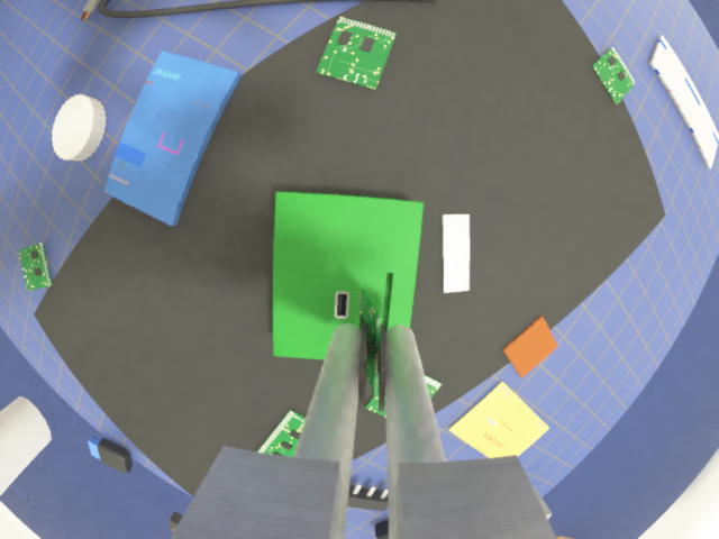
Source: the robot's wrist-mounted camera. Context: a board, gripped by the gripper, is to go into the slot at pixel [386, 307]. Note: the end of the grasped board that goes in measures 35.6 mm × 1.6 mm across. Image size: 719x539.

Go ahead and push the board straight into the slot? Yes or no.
No. Tilt the board's tail end 6.0° left and 2.1° towards the camera, pivoting on its leading end. Turn it 3.6° clockwise, as seen from its tail end. Move the board 15.3 mm right and 1.5 mm towards the camera. Then push it straight in.
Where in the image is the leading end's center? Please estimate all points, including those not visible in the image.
(359, 321)
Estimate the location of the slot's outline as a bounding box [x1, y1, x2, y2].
[380, 272, 393, 340]
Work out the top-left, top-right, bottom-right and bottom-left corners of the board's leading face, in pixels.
(358, 287), (361, 287), (361, 352), (358, 352)
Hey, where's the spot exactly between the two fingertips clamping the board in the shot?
(373, 341)
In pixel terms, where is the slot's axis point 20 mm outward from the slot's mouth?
(392, 321)
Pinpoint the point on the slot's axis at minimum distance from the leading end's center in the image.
(388, 310)
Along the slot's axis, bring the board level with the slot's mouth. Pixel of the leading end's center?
(359, 317)
